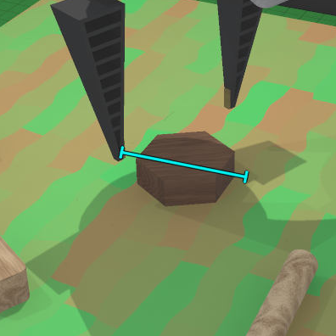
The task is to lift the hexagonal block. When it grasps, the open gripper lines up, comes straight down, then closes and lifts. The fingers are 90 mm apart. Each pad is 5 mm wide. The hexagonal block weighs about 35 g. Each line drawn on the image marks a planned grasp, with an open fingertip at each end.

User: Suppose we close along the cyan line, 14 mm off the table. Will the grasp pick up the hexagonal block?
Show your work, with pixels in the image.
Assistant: Open fingertips: (121, 152) and (245, 176)
Way in: clear.
The fingers overlap it by 6 mm from their tips.
Width at the pads: 57 mm
Once gripped, the pads press on it head-on.
Weight: about 35 g
Center of mass: (185, 167), 2 mm horizontally from the middle of where it's gripped
The pads can hold that.
Answer: Yes.
